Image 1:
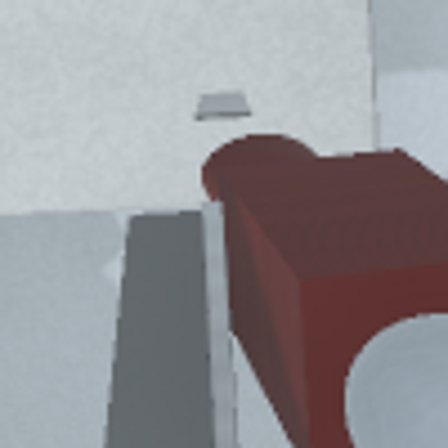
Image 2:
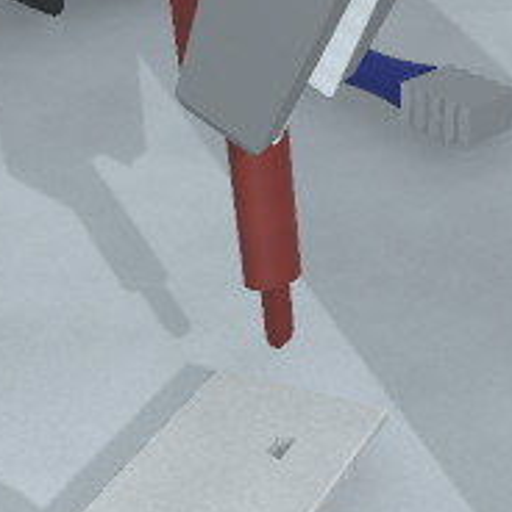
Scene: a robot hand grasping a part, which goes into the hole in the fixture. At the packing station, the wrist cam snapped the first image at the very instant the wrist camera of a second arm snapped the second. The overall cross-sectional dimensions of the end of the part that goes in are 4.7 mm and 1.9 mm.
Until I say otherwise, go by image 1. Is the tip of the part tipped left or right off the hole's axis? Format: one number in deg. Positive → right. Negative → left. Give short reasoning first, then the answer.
Tip at (244, 153)
50 mm back along its center line: (374, 307)
If it were straight, that would be at (270, 420)
The difference has a component of 112.1 px right
At about 17.88 px/mm, that's 112.1 / 17.88 = 6.3 mm
Its tail end leans asin(6.3 / 50) = 7° that way, so its tip points left
Answer: -7

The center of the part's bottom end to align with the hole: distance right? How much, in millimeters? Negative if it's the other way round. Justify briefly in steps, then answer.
Tip at (244, 153), hole at (222, 105)
Gap along the axis ≈ 15.0 mm
Pushed straight in, it lands at (239, 103)
Its miss has a component of 17.1 px right
Scale that way ≈ 10.92 px/mm
Offset = 17.1 / 10.92 = 1.6 mm
Answer: -1.6

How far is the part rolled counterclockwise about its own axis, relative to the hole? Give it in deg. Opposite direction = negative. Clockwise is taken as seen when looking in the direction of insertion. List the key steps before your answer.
Across its tip, its midline runs from (225, 155) to (263, 151)
Matched to the hole, that would run from (225, 155) to (263, 151)
So it's rolled about 0°
Answer: 0

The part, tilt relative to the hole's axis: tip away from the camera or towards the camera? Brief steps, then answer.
Tip at (244, 153)
50 mm back along its center line: (374, 307)
If it were straight, that would be at (270, 420)
The difference has a component of 97.9 px towards the camera
At about 15.76 px/mm, that's 97.9 / 15.76 = 6.2 mm
Its tail end leans asin(6.2 / 50) = 7° that way, so its tip points away from the camera
Answer: away
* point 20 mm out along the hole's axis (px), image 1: (226, 174)
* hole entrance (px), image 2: (280, 446)
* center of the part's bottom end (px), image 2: (280, 343)
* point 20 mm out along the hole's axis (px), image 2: (273, 314)
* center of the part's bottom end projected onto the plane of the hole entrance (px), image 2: (285, 440)

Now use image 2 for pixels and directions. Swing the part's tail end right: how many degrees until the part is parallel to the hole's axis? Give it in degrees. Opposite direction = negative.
3

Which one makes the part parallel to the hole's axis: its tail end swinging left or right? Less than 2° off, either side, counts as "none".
right
